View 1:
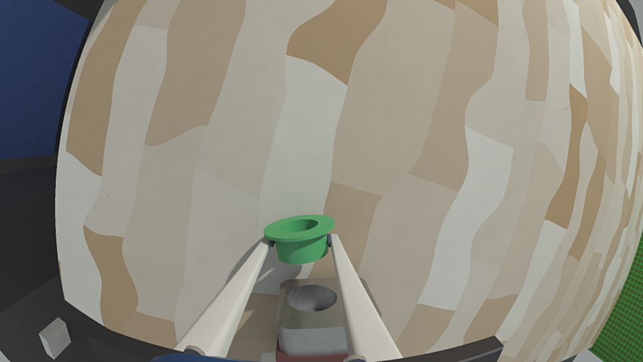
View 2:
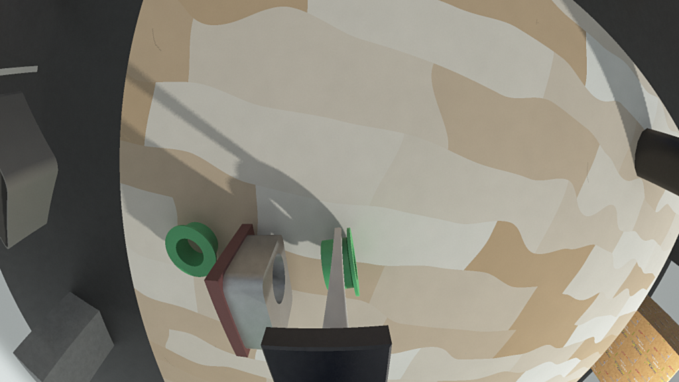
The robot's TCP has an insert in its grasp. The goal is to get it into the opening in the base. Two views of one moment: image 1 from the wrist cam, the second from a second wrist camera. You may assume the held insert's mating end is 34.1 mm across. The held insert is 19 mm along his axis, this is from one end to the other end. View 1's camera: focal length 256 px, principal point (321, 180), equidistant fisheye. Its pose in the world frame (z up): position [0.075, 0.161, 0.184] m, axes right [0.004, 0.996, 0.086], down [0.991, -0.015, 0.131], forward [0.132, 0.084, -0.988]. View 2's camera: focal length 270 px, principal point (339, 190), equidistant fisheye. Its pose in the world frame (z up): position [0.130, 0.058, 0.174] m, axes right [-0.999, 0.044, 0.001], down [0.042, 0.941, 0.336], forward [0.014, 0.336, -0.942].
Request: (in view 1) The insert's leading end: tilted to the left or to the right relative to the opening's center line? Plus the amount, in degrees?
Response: 6.7° right
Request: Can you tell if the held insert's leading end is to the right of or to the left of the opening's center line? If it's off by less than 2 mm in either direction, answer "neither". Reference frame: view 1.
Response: left
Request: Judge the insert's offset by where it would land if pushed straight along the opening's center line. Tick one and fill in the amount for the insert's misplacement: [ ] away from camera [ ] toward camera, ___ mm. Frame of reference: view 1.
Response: Away from camera, 7.2 mm
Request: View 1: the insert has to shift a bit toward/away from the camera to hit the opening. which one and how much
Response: toward, 7.2 mm
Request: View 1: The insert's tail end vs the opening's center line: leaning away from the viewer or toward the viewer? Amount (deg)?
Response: 0.4° toward
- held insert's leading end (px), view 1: (303, 252)
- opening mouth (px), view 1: (312, 297)
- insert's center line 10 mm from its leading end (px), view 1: (300, 238)
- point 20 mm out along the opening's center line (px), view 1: (311, 272)
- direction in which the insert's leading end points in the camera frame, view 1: [0.12, 0.98, 0.15]
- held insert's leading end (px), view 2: (325, 265)
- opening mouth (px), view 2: (279, 278)
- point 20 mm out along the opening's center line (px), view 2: (309, 278)
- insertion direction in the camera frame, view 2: [-1.00, 0.04, 0.01]
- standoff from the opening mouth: 31.1 mm
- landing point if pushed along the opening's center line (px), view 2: (280, 266)
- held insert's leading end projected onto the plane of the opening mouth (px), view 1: (304, 291)
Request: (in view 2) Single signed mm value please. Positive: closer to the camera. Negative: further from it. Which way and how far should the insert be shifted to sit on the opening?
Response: 2.8
